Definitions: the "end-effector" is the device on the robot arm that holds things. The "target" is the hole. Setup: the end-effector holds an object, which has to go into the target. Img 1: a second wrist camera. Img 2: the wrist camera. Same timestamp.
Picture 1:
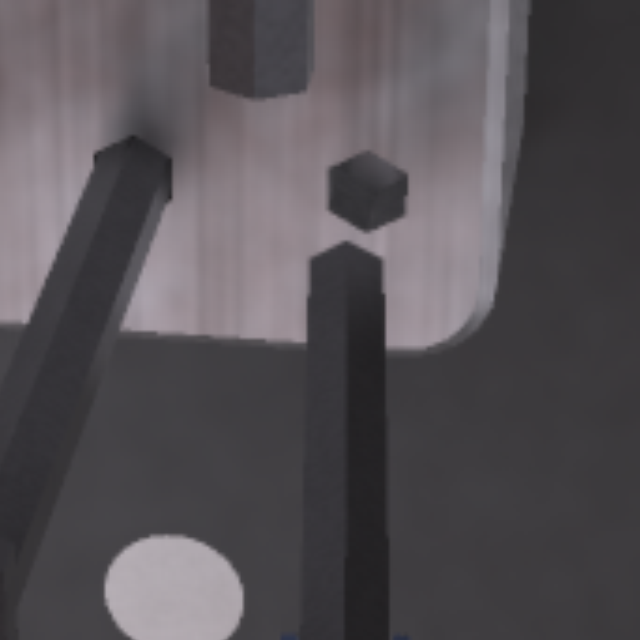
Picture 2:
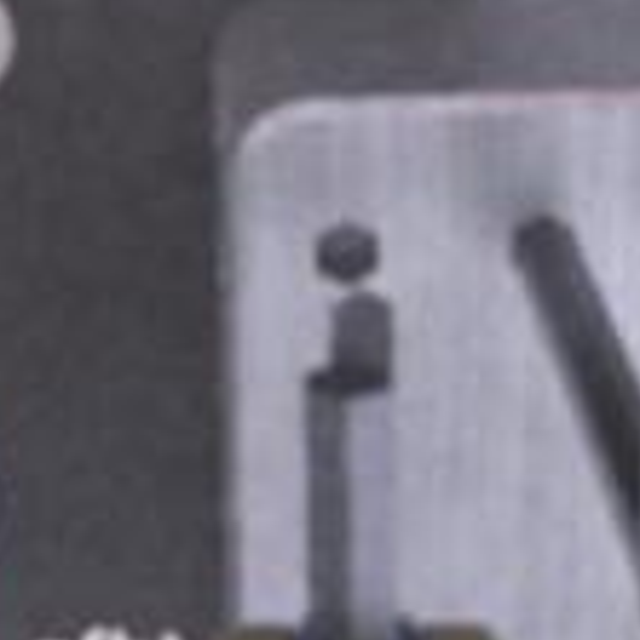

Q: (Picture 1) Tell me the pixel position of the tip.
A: (346, 275)
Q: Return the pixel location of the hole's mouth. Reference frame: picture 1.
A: (367, 192)
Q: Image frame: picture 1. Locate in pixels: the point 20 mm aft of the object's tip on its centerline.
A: (345, 476)
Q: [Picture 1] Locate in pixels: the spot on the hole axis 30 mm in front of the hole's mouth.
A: (302, 450)
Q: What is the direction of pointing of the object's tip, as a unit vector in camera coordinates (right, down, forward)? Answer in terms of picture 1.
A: [0.00, -0.54, 0.84]
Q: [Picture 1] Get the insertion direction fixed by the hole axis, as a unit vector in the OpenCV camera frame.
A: [0.11, -0.49, 0.86]
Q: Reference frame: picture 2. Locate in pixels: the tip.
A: (363, 319)
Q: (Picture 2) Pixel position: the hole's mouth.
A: (347, 254)
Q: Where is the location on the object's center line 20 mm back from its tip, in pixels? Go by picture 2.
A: (360, 446)
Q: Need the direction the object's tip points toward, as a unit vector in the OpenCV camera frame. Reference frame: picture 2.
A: [-0.02, -0.39, 0.92]
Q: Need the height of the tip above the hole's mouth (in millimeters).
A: 10.6 mm
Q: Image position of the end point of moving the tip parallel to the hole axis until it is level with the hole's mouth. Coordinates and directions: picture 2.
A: (347, 254)
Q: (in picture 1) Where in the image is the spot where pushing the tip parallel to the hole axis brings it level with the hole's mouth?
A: (367, 192)
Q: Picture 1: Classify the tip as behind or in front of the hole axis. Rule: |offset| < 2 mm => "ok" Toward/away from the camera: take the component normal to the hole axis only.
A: ok
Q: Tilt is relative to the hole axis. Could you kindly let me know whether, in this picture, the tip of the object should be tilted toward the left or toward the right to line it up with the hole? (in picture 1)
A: The tip should be tilted toward the right.
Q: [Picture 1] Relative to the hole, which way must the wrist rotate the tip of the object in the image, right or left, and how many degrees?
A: Right, 7.0 degrees
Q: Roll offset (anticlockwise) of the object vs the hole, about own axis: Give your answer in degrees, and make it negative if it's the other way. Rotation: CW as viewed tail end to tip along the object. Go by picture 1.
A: +0.6
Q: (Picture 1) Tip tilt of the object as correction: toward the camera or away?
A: As correction, the tip should be tilted 1.6° away from the camera.
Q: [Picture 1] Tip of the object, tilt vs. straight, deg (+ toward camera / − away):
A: 1.6°
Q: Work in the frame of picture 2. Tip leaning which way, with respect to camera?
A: Away from the camera.
